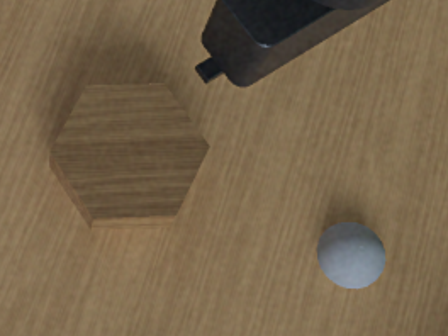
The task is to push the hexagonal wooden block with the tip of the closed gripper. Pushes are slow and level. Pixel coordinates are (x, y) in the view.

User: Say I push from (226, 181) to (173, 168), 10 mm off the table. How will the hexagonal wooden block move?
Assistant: It slides along with almost no turn.
